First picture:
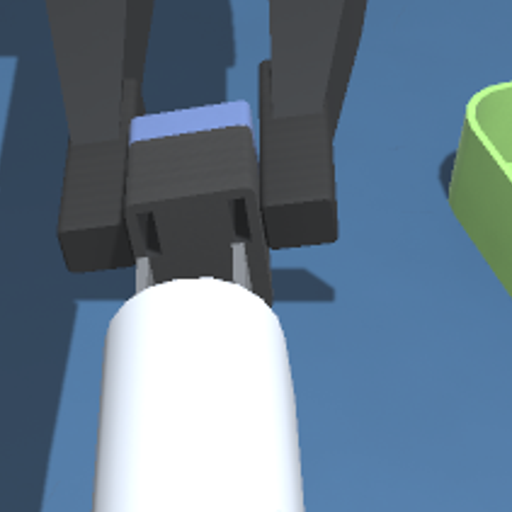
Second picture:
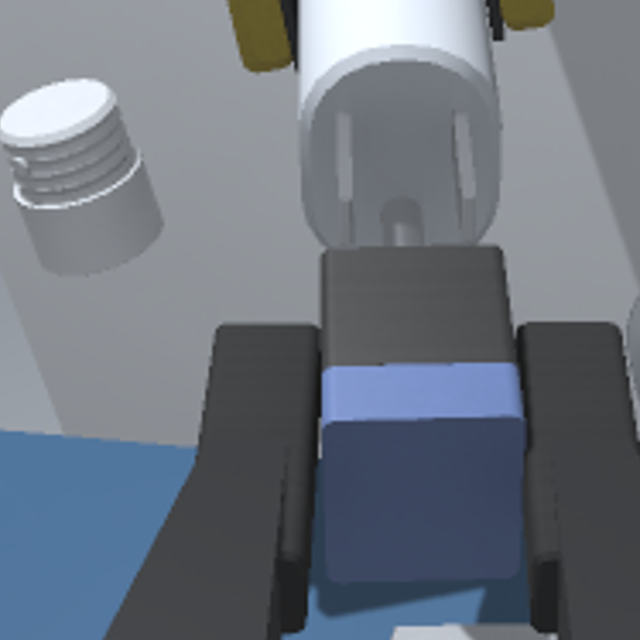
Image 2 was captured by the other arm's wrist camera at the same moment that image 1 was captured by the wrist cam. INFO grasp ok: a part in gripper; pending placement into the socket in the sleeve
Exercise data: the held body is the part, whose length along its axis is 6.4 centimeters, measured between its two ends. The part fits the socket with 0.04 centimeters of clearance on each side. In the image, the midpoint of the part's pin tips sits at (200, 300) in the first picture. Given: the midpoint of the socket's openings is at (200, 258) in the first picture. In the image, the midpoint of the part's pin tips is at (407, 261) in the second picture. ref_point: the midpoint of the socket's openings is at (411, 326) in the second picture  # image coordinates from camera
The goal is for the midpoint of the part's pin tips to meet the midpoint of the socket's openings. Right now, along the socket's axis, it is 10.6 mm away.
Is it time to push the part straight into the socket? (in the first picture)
Yes. It's lined up and straight, so slide it straight in.
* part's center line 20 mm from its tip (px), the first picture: (201, 391)
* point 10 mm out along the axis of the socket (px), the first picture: (200, 299)
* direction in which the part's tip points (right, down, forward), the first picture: [0.01, -0.64, 0.76]
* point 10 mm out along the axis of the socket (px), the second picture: (407, 266)
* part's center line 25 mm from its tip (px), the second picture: (398, 128)
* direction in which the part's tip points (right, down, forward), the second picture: [0.03, 0.59, -0.81]
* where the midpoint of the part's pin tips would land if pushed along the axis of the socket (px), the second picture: (411, 325)
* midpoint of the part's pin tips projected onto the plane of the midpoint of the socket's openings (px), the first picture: (200, 257)
